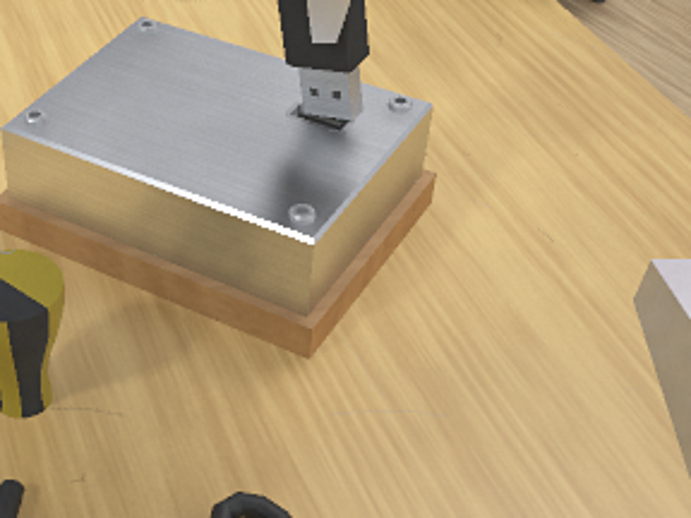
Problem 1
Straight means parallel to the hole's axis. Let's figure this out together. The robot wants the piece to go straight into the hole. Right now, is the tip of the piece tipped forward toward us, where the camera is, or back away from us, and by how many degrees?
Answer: Forward toward us, 5 degrees.
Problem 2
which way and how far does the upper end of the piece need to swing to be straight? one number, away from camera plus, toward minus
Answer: -5°
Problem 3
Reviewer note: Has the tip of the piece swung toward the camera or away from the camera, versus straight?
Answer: The tip has swung 5° toward the camera.
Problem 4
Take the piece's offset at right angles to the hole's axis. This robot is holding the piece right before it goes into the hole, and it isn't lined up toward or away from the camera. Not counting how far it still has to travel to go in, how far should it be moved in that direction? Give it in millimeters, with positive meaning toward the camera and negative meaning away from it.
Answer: -1.8 mm
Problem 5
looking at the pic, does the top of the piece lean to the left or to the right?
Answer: left
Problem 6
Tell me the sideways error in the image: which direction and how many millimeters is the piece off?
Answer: Right, 2.8 mm
